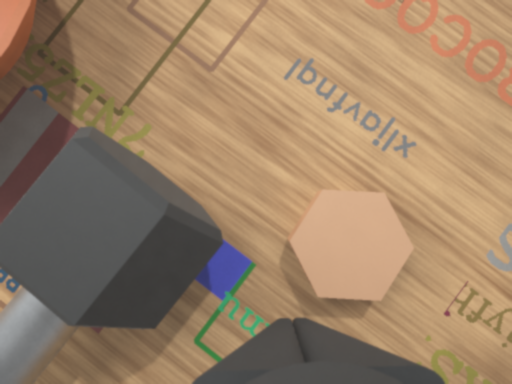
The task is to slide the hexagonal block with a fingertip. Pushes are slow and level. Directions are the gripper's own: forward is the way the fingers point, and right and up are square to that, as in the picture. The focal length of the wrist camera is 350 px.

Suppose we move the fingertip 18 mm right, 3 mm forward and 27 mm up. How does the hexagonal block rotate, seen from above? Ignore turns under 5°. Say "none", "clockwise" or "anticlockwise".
none

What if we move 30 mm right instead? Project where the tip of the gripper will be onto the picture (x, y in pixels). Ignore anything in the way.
(365, 334)

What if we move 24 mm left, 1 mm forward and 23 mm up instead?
(230, 281)
